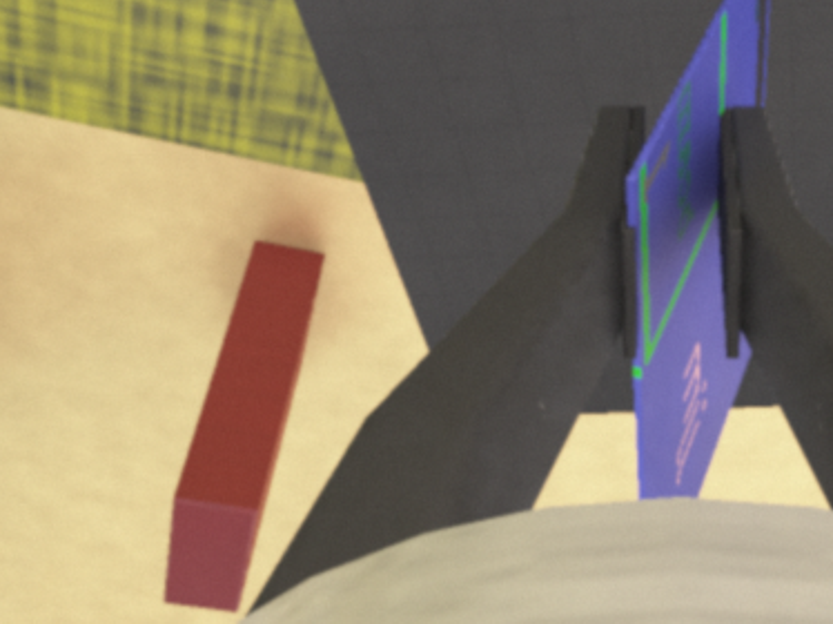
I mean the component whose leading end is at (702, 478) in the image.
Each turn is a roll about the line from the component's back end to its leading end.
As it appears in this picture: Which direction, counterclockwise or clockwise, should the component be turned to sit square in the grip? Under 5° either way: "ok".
Counterclockwise
